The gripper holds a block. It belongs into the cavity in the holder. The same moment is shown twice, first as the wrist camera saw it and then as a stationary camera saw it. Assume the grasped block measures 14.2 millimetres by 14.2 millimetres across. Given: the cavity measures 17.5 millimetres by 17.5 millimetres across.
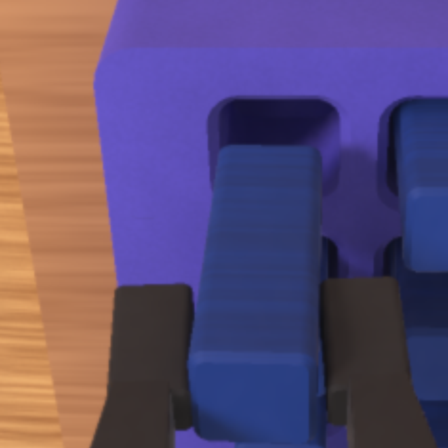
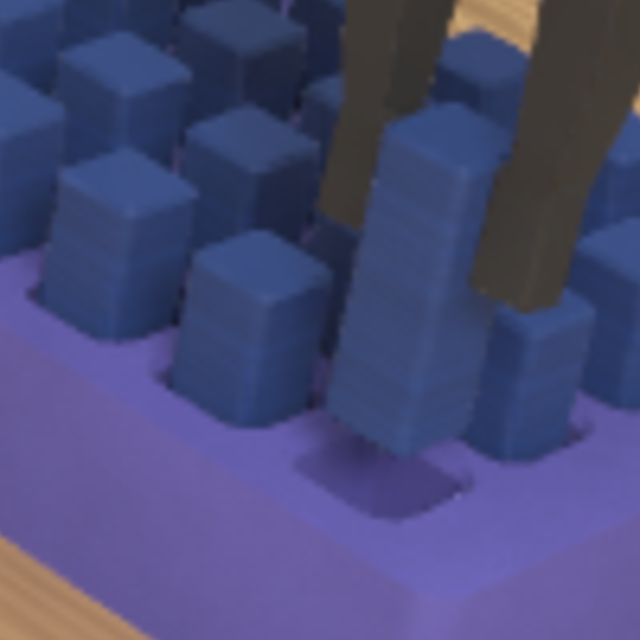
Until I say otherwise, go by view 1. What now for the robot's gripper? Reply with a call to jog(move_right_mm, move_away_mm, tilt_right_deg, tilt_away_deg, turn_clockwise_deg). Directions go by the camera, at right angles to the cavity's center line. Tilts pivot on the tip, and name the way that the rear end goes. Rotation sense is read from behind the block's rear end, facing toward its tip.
jog(0.9, 0.0, 0, 0, 0)
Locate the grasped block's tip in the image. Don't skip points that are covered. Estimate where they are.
(271, 183)
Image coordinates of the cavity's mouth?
(279, 155)
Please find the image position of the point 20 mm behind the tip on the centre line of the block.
(263, 277)
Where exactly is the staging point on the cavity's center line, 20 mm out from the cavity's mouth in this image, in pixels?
(273, 242)
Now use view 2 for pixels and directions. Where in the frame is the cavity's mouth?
(379, 466)
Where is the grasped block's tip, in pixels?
(394, 423)
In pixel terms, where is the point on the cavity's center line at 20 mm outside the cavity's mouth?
(408, 331)
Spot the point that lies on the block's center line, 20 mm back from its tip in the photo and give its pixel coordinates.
(425, 286)
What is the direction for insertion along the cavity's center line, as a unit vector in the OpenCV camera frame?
[-0.17, 0.87, 0.46]
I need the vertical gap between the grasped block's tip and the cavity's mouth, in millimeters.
7.0
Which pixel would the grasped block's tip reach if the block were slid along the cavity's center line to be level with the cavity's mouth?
(383, 470)
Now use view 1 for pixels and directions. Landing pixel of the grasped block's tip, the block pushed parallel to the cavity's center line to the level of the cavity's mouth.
(273, 155)
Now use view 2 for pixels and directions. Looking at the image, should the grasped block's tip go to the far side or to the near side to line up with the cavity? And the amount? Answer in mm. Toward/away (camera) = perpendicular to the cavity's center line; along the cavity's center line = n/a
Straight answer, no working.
0.6 mm to the far side
